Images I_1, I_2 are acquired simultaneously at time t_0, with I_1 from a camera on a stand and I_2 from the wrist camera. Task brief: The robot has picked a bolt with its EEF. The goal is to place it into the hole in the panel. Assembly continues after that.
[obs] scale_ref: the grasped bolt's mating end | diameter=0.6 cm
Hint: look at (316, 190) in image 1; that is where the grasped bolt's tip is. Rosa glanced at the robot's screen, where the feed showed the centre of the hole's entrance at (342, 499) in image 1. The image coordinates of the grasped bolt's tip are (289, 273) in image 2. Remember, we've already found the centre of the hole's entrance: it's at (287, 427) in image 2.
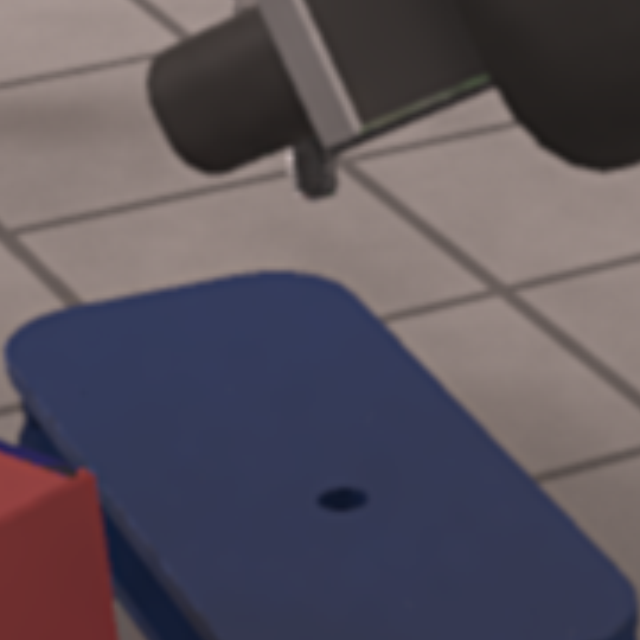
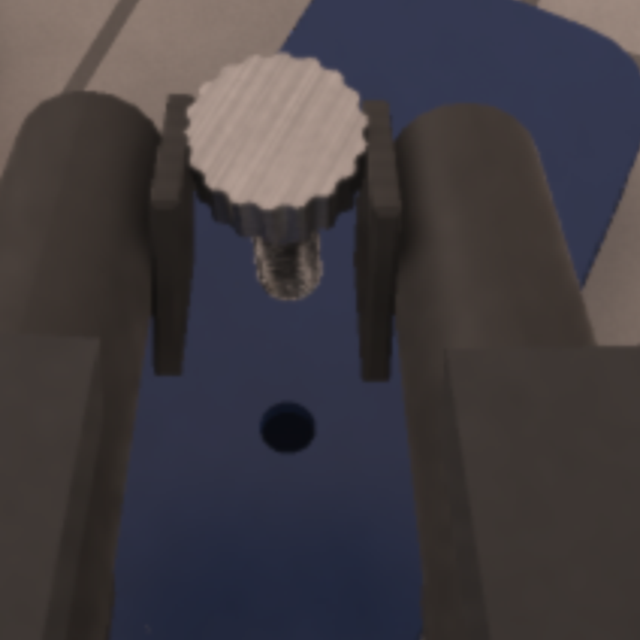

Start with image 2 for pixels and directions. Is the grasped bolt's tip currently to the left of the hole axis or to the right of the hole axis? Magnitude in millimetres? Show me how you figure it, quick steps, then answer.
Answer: Leading end at (289, 273), hole at (287, 427)
Gap along the axis ≈ 43.6 mm
Pushed straight in, it lands at (290, 431)
Its miss has a component of 2.8 px to the right
Scale that way ≈ 8.41 px/mm
Offset = 2.8 / 8.41 = 0.3 mm
Final answer: right, 0.3 mm
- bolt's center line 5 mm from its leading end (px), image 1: (311, 153)
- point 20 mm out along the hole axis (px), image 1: (328, 362)
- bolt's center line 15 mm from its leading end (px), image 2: (282, 197)
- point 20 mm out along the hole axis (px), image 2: (286, 365)
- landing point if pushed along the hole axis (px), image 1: (347, 499)
